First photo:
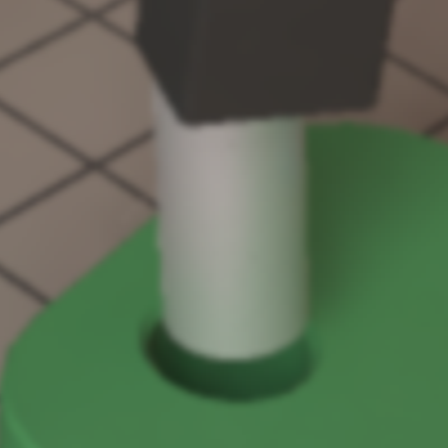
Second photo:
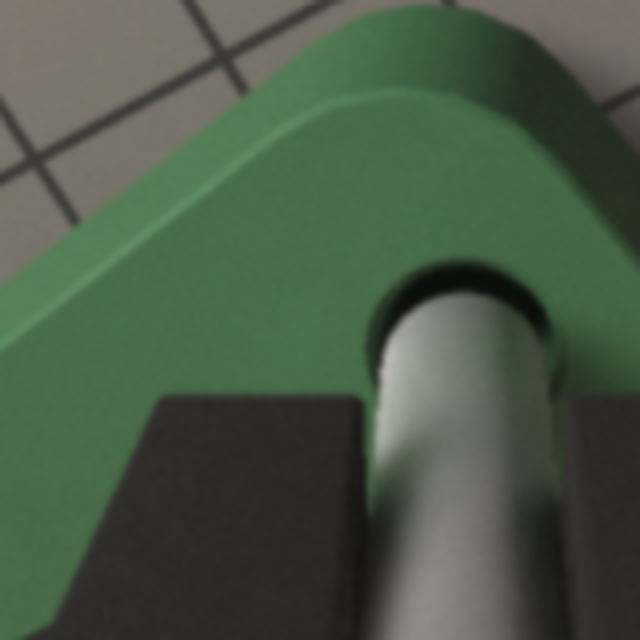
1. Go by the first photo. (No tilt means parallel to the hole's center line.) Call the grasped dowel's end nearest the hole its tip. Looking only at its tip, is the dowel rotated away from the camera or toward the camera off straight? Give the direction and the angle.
Toward the camera, 2°
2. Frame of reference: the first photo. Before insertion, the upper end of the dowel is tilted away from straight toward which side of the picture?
Left
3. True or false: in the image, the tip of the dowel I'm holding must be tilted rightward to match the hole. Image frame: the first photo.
False
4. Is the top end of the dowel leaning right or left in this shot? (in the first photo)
Left.
